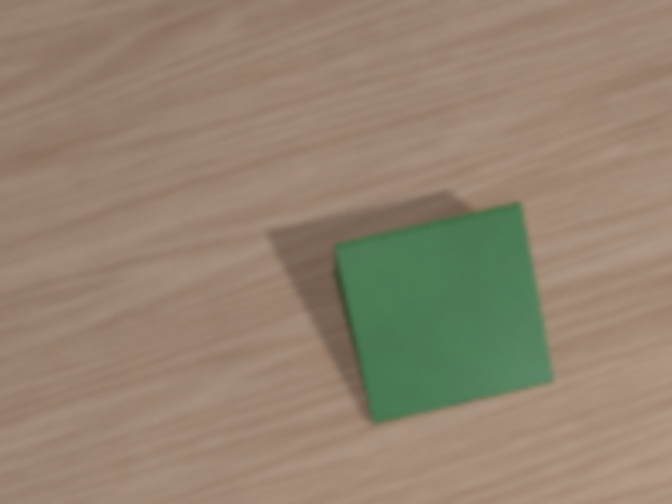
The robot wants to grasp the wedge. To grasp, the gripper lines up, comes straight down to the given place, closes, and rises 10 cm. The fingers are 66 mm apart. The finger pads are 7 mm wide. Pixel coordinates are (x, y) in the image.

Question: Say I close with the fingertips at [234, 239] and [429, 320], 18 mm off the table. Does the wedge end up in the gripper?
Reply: No.
